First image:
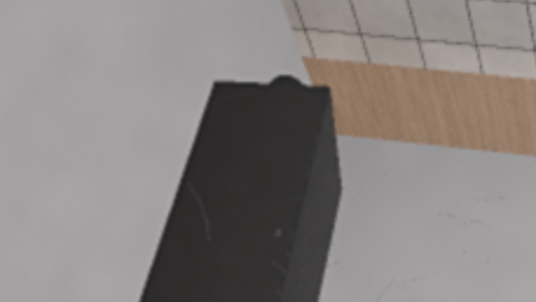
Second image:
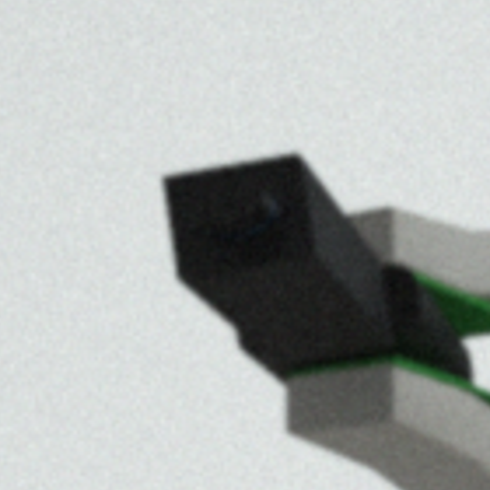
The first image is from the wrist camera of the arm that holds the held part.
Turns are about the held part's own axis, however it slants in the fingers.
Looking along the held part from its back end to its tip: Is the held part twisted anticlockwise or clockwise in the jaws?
Clockwise

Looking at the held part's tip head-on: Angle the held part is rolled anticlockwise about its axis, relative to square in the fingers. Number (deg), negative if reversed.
9.1

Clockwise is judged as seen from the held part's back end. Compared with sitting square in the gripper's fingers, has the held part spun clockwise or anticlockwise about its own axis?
Clockwise

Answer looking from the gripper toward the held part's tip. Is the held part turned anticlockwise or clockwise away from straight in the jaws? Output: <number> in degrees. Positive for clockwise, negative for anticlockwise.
9.1

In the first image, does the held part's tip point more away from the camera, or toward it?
Away
